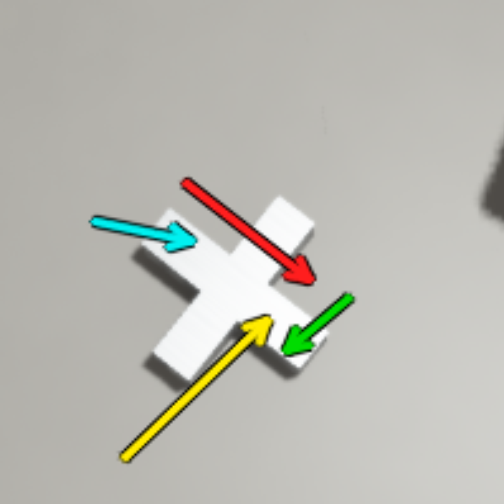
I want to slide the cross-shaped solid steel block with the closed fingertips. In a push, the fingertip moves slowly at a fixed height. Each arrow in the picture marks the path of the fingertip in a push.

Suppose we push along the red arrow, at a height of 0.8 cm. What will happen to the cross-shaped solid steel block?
It slides, and turns clockwise by about 50° (seen from above).
